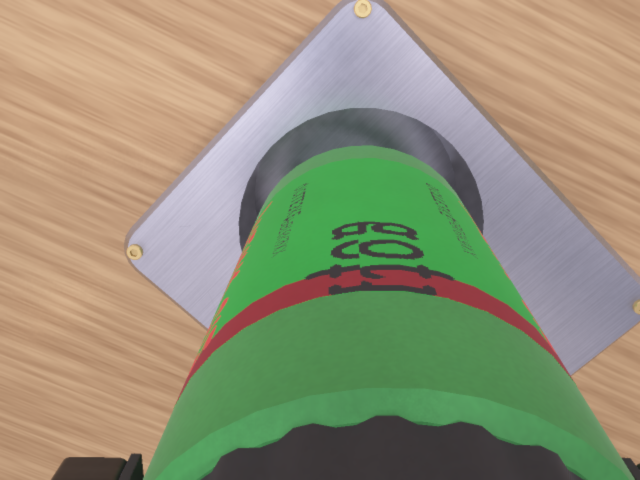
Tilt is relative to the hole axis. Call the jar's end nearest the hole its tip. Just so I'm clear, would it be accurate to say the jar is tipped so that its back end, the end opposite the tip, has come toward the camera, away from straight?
No
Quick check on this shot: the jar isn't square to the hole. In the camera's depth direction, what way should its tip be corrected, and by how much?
Away from the camera, 2.3°
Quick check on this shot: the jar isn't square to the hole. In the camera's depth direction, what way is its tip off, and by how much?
Toward the camera, 2.3°
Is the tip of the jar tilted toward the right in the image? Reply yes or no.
yes
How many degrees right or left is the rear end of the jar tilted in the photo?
1.9° left.
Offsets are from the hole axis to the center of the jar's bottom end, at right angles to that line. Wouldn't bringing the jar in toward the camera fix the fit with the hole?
Yes
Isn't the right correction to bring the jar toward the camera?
Yes
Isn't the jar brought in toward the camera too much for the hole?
No
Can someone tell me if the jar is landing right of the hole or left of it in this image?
It's landing left of it.
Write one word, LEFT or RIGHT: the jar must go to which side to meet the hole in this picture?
RIGHT
